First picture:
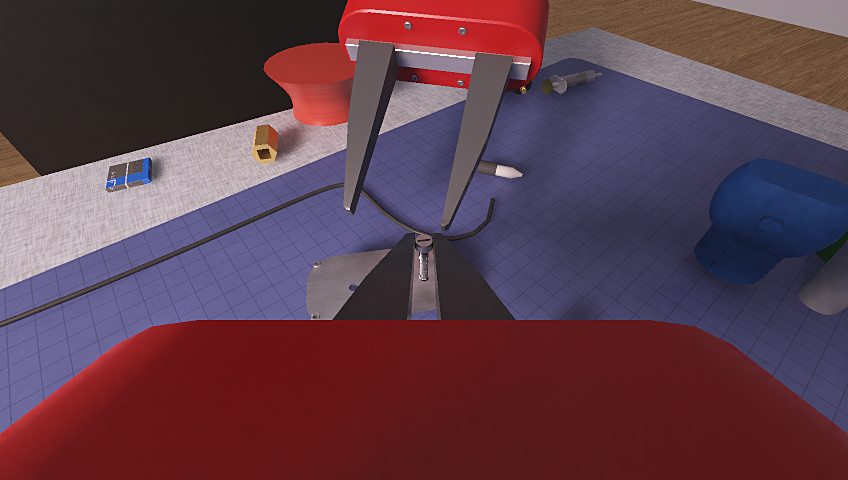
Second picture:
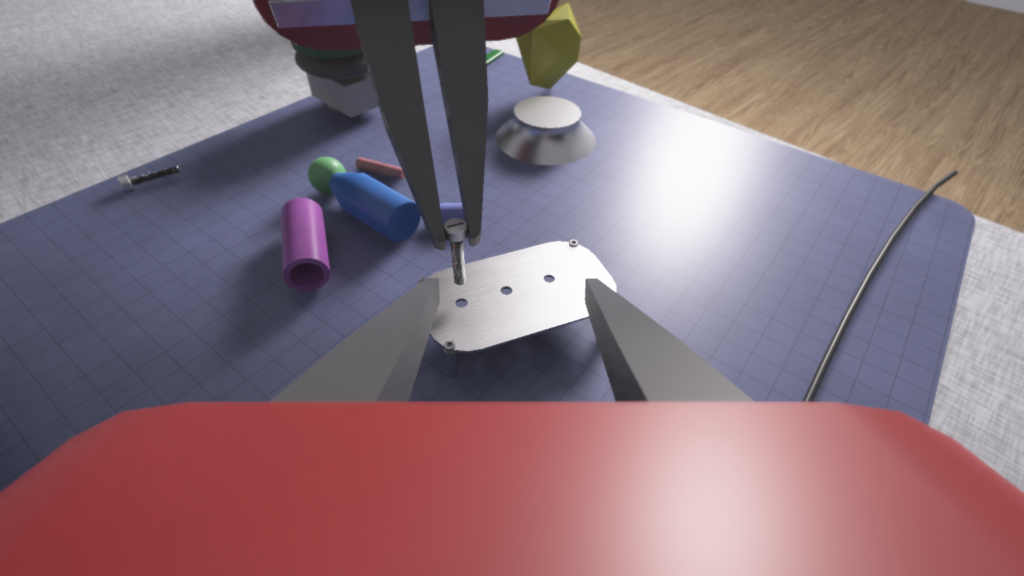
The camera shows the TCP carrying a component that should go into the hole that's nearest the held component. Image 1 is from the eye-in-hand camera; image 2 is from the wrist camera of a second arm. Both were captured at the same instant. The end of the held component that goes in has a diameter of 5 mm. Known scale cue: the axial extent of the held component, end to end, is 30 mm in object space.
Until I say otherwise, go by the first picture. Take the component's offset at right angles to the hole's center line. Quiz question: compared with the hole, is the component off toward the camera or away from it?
Toward it

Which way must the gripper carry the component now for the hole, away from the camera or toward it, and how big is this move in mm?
Away from the camera, 5 mm.
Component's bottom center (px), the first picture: (423, 276)
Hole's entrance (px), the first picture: (424, 277)
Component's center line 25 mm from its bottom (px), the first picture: (423, 246)
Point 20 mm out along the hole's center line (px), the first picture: (424, 255)
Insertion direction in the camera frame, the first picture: [0.00, 0.69, 0.73]
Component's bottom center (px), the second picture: (459, 281)
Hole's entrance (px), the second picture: (461, 302)
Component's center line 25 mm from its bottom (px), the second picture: (456, 234)
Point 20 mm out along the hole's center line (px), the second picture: (459, 268)
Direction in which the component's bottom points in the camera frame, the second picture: [-0.01, 0.71, 0.71]
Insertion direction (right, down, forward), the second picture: [-0.02, 0.71, 0.71]
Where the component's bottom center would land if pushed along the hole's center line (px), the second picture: (460, 294)
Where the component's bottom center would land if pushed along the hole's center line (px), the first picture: (423, 284)
